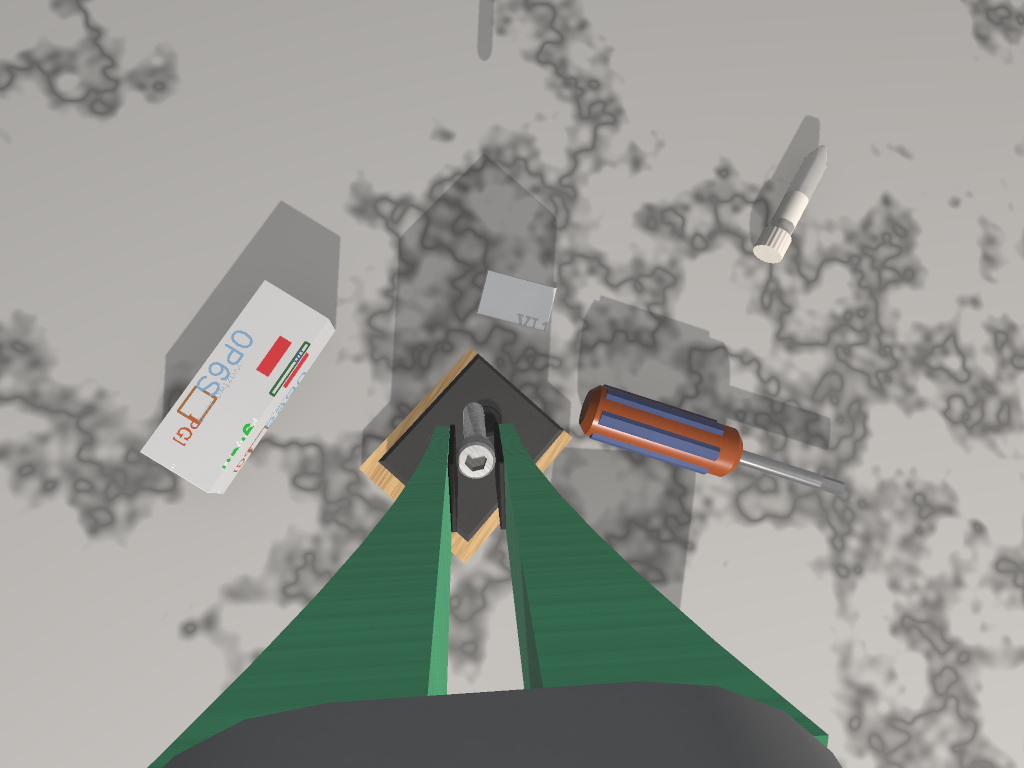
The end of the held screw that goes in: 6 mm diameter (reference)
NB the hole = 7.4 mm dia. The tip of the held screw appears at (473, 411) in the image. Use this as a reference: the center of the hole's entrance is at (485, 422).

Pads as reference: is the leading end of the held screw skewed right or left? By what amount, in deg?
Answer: 0 deg
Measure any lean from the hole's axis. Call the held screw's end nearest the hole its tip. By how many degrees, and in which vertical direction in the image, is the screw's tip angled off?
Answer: 26° up
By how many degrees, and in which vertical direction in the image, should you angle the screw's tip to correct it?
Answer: 26° down
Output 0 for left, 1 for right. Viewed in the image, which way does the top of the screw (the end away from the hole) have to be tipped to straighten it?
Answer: 1
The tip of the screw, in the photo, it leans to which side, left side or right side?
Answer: right
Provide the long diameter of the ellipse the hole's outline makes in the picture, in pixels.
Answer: 22
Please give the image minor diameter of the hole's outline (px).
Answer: 22
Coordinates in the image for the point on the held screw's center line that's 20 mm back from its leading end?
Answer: (474, 435)
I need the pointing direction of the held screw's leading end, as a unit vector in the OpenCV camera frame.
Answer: [-0.07, -0.27, 0.96]
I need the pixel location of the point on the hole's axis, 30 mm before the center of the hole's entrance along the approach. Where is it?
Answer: (493, 409)
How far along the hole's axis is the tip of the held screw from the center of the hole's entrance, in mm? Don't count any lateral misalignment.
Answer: Can't tell exactly from nearly end-on: about 23 to 46 mm. A side view would help.
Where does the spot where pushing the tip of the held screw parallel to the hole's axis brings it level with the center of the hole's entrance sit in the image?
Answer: (468, 422)
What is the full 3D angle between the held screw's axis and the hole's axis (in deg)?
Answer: 26
